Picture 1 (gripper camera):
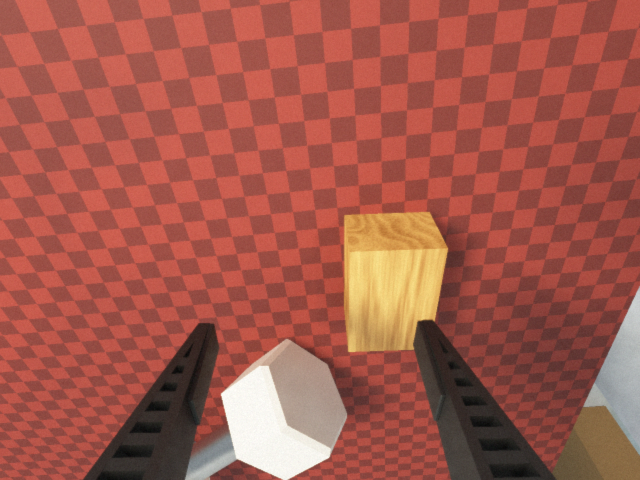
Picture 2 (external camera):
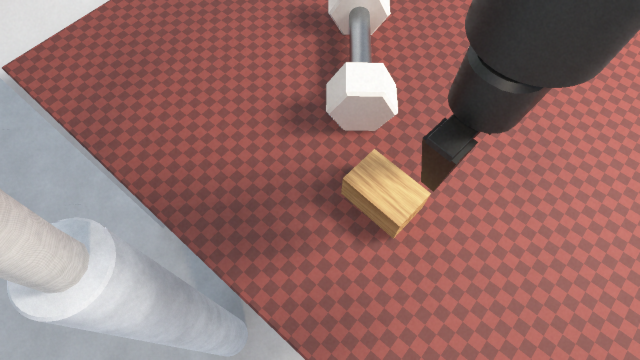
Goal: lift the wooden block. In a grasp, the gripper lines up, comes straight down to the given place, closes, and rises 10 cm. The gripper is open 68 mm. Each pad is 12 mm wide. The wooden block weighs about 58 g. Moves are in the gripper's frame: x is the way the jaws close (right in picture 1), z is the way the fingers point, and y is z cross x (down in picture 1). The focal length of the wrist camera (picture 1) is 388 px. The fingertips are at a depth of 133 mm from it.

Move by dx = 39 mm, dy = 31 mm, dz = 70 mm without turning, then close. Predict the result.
It's held firmly, and lifts cleanly.

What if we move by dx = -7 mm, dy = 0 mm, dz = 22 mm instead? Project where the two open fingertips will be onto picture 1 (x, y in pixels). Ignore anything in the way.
(211, 292) and (385, 289)

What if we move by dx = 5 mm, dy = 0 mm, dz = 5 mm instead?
(235, 323) and (426, 321)

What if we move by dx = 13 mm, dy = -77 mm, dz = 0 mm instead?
(223, 103) and (514, 101)

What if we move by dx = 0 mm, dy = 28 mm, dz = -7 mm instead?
(225, 402) and (408, 399)

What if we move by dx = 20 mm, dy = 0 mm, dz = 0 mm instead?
(274, 334) and (471, 331)
